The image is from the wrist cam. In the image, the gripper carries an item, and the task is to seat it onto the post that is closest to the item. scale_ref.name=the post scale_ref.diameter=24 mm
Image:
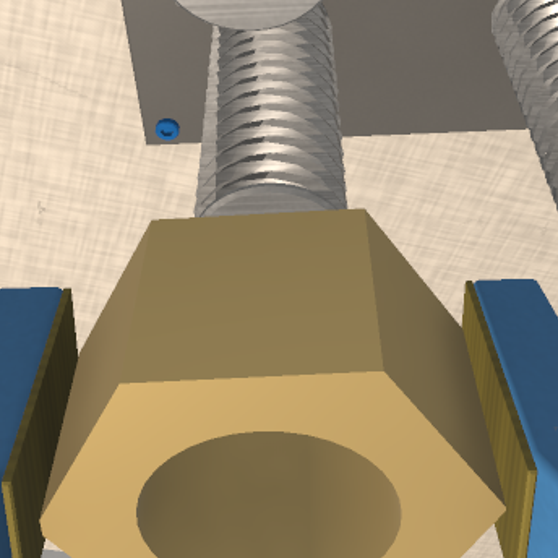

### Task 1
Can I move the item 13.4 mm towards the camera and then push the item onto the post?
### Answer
No. That move goes the wrong way. Tilt the item's rear end 5° away from the camera, pivoting on its leading end. Move the item 13.4 mm away from the camera. Then push it straight on.
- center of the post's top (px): (271, 246)
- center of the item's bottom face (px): (271, 342)
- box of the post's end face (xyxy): [197, 192, 344, 294]
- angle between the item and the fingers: 7°
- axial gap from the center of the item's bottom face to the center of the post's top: 26.1 mm
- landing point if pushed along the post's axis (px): (272, 179)
